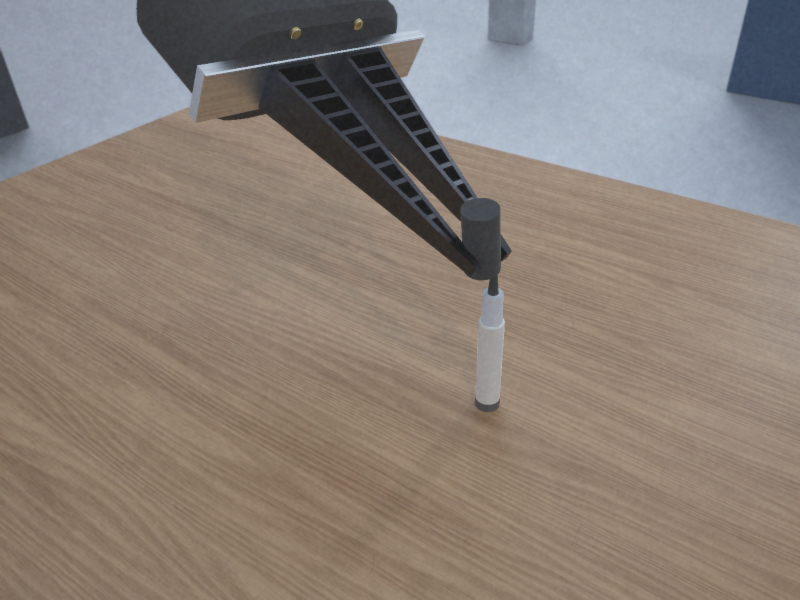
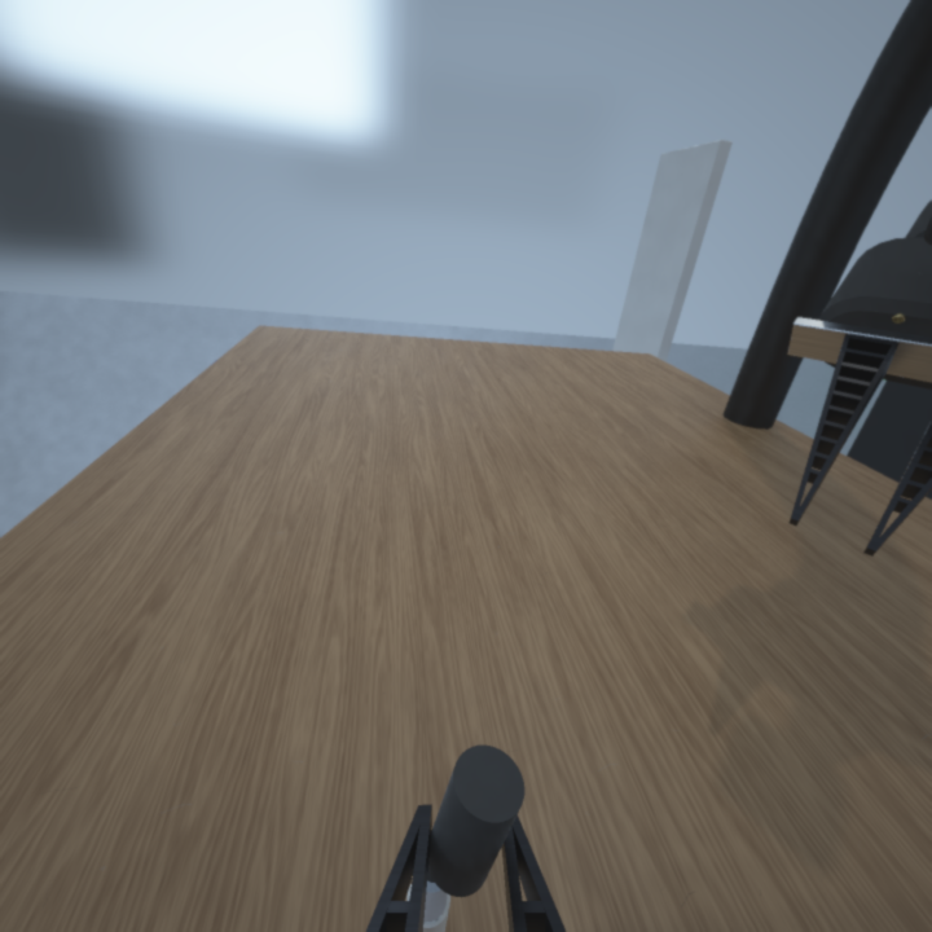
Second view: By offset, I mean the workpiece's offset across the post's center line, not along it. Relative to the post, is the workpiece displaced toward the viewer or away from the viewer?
Toward the viewer
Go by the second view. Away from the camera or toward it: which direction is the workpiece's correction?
Away from the camera.
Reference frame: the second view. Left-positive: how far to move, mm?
5.3 mm
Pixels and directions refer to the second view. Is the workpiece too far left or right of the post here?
right
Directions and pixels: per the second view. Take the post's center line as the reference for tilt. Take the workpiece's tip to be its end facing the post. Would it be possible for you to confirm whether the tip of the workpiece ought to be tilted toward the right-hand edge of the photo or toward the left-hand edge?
It ought to be tilted toward the right-hand edge.
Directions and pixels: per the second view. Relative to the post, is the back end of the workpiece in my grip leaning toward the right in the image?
Yes
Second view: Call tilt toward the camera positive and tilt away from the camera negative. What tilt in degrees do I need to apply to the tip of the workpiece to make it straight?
-3°
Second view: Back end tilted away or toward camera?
away
